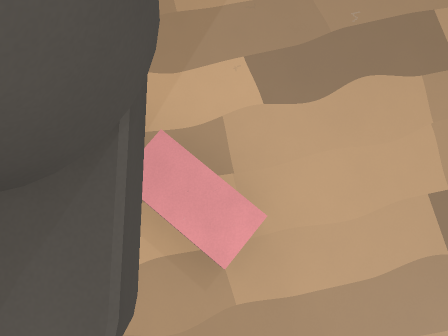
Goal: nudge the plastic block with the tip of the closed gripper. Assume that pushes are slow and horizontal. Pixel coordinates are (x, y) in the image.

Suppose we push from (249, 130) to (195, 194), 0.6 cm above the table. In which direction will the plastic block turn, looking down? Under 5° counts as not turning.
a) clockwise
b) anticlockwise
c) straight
c
